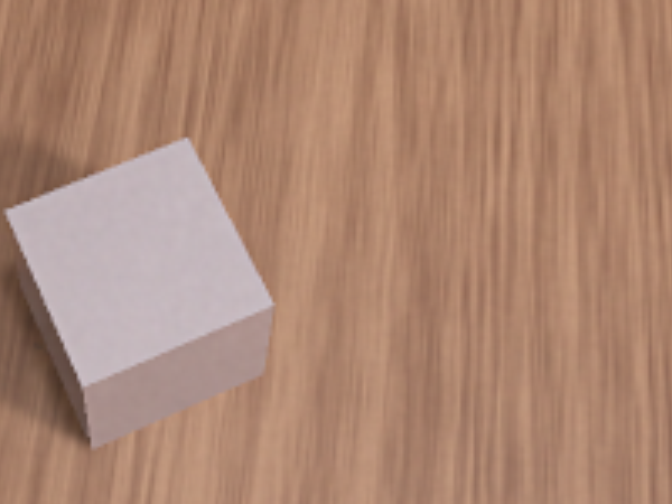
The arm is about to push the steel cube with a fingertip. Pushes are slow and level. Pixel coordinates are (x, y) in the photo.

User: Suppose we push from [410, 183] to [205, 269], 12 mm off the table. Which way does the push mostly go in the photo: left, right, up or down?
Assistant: left

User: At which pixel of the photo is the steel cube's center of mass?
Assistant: [139, 295]

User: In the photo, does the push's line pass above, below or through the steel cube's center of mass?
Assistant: Through it

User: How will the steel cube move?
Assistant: It slides along with almost no turn.
